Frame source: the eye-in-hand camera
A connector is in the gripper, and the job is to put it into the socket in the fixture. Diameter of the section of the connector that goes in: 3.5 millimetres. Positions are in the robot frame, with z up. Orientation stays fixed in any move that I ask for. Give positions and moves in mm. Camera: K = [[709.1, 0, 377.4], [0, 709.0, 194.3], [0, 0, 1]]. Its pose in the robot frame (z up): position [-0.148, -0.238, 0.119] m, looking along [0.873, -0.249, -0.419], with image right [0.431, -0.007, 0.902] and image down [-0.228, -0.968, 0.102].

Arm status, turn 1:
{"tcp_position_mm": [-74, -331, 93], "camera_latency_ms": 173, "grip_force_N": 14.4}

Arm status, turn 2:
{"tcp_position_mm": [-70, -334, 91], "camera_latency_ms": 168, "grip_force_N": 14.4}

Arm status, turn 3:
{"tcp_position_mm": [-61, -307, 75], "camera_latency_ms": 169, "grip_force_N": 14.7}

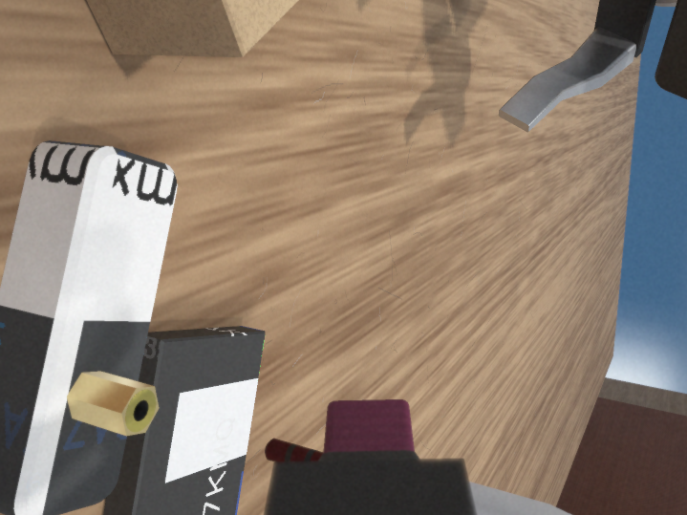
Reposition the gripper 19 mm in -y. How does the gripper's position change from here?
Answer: [0, -19, 0]
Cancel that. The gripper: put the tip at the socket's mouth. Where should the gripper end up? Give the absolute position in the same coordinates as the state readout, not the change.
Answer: [-61, -307, 47]
